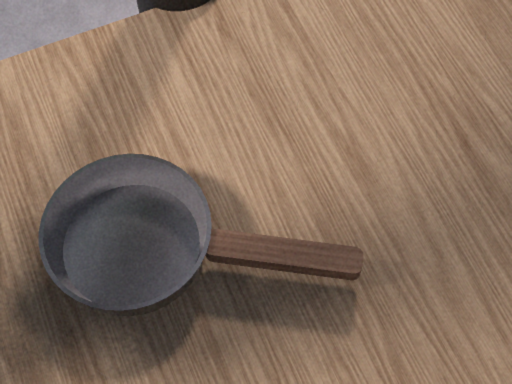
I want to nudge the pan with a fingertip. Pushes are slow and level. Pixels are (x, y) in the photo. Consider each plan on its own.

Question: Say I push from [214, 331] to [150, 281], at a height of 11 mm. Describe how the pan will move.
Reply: It slides, and turns clockwise by about 15° (seen from above).

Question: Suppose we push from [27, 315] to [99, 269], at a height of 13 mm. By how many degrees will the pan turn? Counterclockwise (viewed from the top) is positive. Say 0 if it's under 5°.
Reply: 0

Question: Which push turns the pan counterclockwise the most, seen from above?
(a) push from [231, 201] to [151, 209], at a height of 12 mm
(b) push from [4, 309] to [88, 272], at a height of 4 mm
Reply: (a)

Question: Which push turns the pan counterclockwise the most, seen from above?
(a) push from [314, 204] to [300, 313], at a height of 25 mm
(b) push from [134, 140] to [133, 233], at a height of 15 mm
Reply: (b)
